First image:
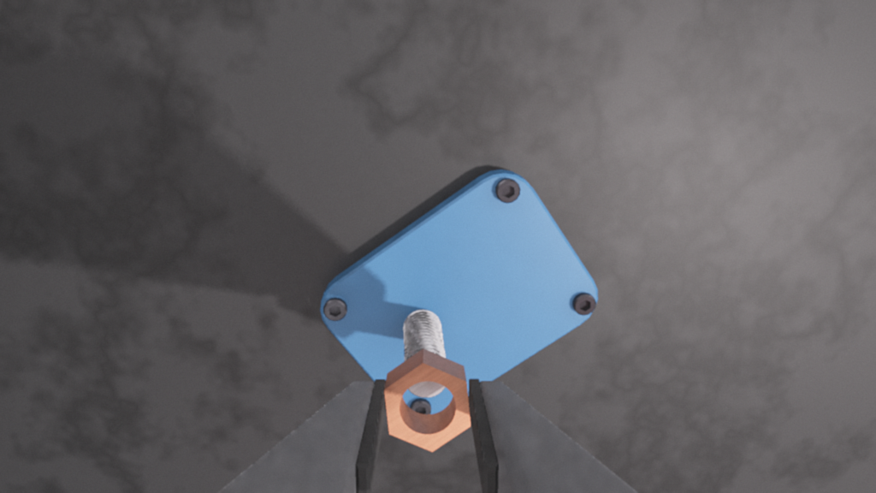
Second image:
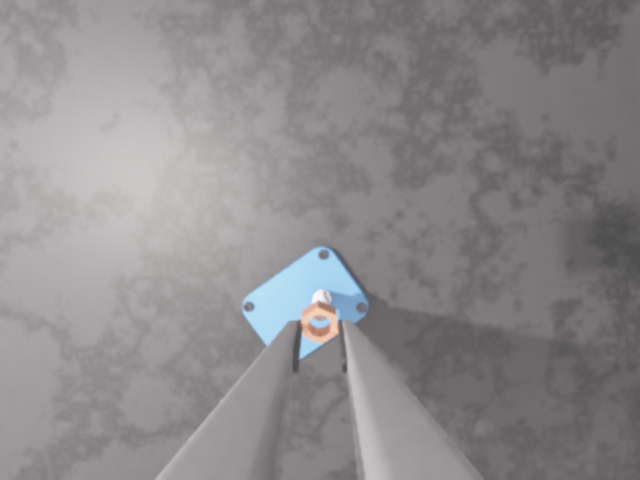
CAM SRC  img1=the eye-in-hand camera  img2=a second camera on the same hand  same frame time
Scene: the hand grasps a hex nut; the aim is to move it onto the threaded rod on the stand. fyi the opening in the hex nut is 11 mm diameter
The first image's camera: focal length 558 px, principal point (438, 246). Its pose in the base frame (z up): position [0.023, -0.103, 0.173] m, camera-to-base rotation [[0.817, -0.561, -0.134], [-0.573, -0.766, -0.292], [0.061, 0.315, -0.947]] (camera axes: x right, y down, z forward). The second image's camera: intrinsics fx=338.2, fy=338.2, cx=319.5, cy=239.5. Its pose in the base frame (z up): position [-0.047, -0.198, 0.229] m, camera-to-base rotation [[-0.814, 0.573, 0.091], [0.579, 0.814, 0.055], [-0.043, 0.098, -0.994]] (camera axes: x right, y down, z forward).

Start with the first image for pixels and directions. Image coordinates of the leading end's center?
(427, 389)
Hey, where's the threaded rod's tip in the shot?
(426, 379)
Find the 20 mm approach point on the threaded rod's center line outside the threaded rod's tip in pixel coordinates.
(430, 437)
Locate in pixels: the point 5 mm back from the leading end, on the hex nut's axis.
(427, 400)
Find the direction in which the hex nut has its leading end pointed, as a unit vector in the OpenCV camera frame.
[-0.02, -0.16, 0.99]
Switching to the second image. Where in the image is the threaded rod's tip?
(320, 311)
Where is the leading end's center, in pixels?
(319, 317)
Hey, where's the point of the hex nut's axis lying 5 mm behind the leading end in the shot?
(319, 322)
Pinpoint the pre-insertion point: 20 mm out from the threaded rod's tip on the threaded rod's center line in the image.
(318, 325)
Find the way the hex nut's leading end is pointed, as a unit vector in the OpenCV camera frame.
[0.00, -0.25, 0.97]
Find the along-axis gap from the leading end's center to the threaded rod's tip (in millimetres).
6
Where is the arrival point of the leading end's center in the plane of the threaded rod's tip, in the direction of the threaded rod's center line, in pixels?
(320, 313)
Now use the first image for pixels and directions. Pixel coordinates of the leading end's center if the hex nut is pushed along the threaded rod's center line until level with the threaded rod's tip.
(426, 375)
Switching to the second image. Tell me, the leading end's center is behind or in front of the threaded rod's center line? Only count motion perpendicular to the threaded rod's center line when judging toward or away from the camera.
behind
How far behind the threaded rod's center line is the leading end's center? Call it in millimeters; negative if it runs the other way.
1
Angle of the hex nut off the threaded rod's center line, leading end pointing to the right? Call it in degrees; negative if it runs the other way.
-3.6
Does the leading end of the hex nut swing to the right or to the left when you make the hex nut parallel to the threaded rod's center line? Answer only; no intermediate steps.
right
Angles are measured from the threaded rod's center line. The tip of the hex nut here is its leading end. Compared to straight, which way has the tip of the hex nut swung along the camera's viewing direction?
Toward the camera
